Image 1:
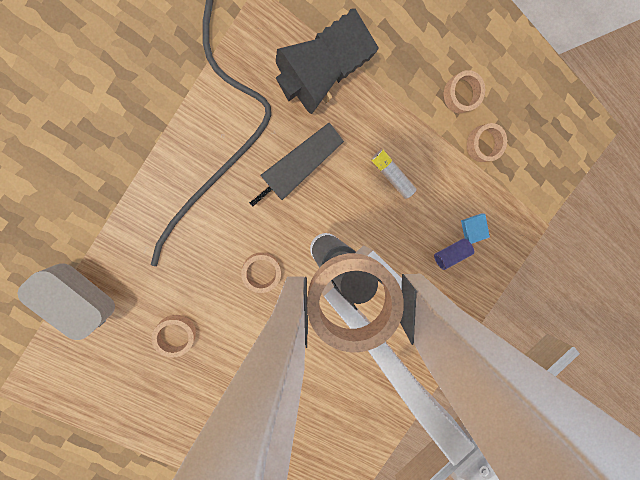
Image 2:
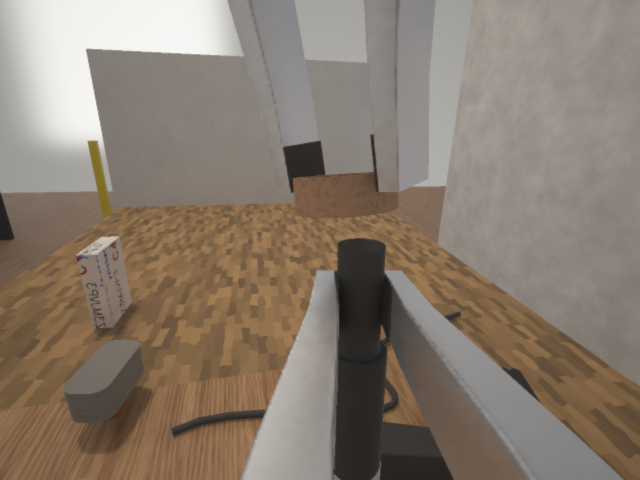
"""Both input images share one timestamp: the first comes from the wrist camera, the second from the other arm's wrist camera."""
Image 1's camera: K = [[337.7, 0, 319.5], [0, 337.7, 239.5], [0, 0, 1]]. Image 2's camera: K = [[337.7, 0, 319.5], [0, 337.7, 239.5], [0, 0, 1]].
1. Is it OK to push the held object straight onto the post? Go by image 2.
Not yet. Tilt the held object's rear end 5 degrees right and 4 degrees to the near side, pivoting on its leading end. Shift the held object 5.6 mm right. Then guide it straight on.
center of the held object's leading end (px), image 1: (351, 296)
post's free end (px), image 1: (359, 285)
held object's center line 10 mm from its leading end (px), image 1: (354, 304)
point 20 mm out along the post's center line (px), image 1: (372, 299)
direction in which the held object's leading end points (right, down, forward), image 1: [-0.02, -0.12, 0.99]
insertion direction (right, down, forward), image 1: [-0.12, -0.13, 0.98]
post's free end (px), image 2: (361, 244)
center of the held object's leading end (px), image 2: (346, 209)
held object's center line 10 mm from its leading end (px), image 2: (344, 180)
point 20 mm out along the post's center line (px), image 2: (363, 186)
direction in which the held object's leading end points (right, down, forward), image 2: [0.07, 0.98, 0.21]
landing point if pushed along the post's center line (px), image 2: (345, 242)
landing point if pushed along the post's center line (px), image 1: (346, 288)
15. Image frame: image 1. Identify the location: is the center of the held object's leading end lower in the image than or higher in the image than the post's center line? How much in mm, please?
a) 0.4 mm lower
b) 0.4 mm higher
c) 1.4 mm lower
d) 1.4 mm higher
c
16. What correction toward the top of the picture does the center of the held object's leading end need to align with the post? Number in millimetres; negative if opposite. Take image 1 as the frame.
1.4
